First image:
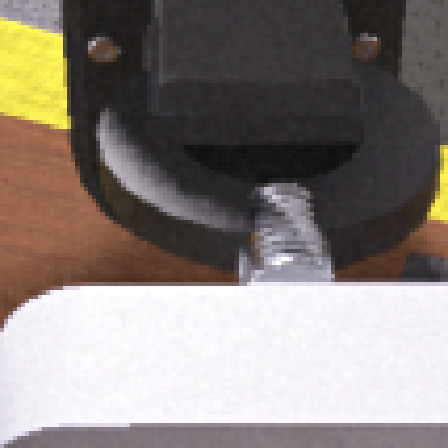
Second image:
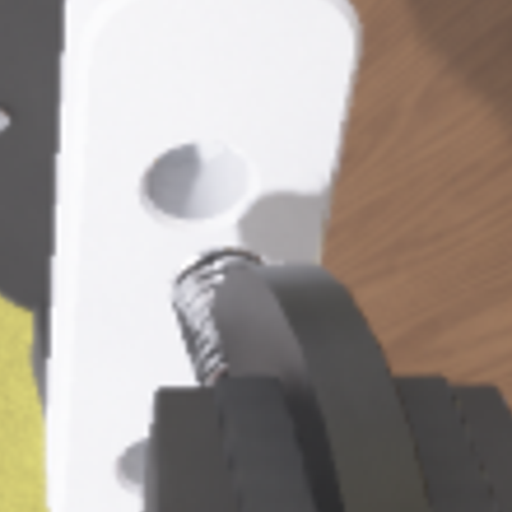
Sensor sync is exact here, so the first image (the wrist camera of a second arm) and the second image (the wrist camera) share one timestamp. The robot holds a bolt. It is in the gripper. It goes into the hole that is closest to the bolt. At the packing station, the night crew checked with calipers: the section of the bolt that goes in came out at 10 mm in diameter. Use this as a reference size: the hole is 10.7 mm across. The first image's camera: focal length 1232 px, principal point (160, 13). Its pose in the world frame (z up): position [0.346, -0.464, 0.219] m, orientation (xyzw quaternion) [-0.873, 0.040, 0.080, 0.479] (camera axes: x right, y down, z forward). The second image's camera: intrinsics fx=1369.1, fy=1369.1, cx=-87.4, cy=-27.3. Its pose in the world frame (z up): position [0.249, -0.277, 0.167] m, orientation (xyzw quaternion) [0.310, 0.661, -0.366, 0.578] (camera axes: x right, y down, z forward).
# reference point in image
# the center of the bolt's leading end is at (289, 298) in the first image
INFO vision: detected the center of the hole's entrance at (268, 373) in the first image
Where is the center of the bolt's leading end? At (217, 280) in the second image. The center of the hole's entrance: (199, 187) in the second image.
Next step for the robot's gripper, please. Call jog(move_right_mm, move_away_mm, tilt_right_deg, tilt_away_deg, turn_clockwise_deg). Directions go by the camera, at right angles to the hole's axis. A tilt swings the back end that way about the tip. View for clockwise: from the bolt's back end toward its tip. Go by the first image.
jog(-2.9, -0.9, 1, -5, 0)
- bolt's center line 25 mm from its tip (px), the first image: (269, 159)
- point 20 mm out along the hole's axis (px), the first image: (255, 228)
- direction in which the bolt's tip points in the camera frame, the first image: [0.00, 0.47, -0.88]
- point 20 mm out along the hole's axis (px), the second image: (232, 336)
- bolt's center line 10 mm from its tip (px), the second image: (245, 359)
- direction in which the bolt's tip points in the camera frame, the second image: [-0.06, -0.53, 0.85]
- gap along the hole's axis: 10.1 mm
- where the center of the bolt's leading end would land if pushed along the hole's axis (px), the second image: (202, 209)
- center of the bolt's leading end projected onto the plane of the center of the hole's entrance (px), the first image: (298, 376)
